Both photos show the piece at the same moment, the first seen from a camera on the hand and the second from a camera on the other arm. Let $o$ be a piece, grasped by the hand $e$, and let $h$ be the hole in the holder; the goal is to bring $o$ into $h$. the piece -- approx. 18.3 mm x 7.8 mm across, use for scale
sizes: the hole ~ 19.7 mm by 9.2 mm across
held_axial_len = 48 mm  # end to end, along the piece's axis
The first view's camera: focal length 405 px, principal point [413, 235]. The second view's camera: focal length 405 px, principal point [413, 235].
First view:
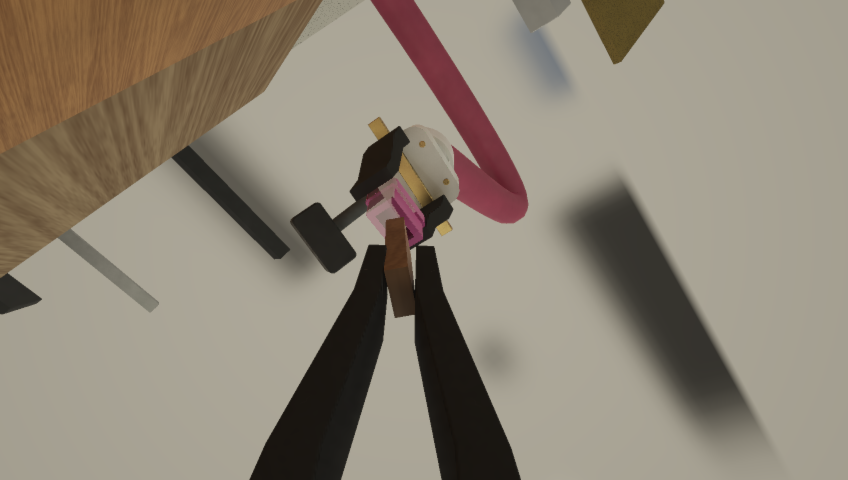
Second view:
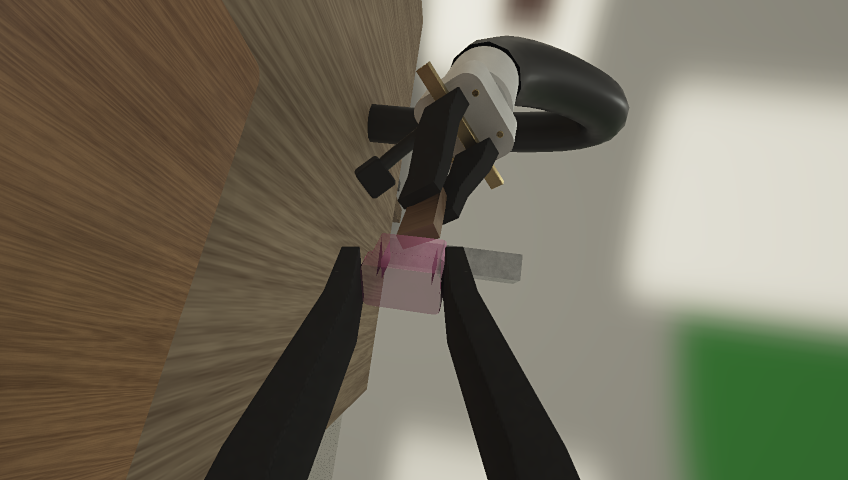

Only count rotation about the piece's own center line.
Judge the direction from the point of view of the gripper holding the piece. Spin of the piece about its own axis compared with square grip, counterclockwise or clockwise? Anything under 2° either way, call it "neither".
counterclockwise

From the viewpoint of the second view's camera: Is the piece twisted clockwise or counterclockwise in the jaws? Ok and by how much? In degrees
11° clockwise

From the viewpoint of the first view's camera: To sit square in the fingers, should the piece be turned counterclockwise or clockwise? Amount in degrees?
11° clockwise

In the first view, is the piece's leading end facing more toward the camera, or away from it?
away
